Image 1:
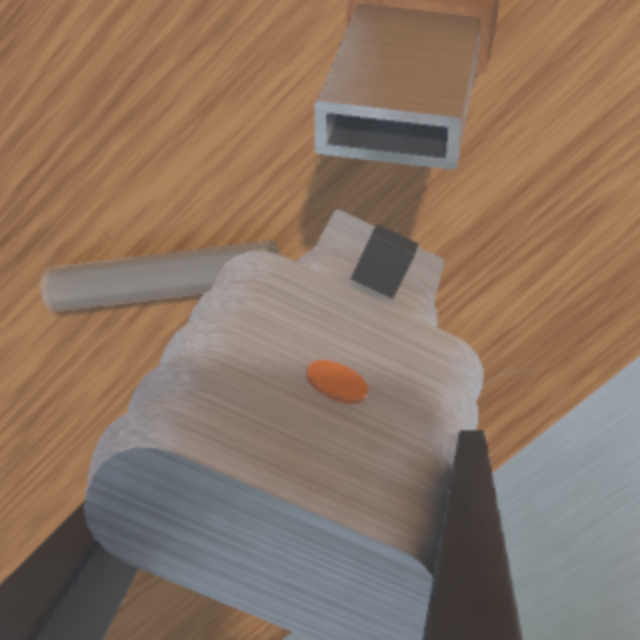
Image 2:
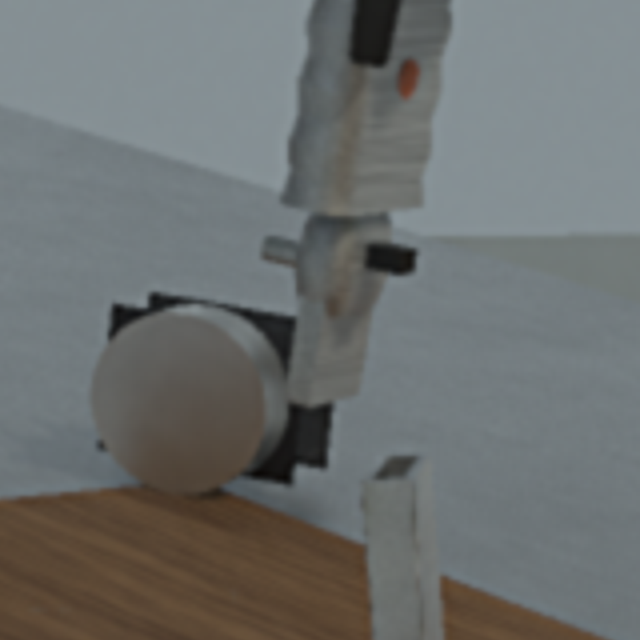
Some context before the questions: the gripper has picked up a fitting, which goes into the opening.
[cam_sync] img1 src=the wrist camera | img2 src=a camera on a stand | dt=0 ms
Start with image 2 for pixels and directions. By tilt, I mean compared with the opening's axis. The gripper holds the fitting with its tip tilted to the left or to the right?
The tip is tilted to the left.
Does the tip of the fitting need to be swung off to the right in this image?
Yes.
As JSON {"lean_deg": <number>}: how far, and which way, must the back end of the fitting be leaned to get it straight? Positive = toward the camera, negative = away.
{"lean_deg": -2}
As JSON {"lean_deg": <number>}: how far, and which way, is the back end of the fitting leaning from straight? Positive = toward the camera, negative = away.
{"lean_deg": 2}
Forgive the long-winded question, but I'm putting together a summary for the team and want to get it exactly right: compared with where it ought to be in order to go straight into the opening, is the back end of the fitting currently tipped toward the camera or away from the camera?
Toward
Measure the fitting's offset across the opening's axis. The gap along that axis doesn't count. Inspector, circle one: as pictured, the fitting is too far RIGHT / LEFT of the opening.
Left
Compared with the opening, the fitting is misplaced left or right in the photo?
Left
